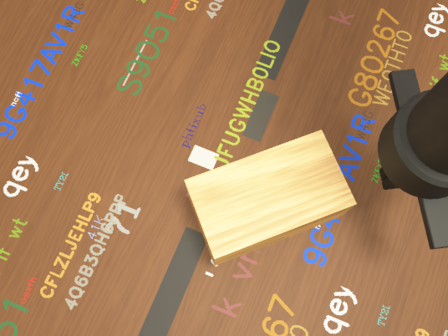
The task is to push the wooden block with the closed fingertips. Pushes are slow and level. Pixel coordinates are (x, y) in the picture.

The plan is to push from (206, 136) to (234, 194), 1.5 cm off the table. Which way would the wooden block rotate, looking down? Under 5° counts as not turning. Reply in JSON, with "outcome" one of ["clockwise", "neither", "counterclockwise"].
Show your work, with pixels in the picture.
In the picture, it goes mostly down.
The center of mass is at (266, 199).
The push's line passes left of the center of mass.
Pushing down, left of the center of mass, turns it counterclockwise.
Answer: {"outcome": "counterclockwise"}
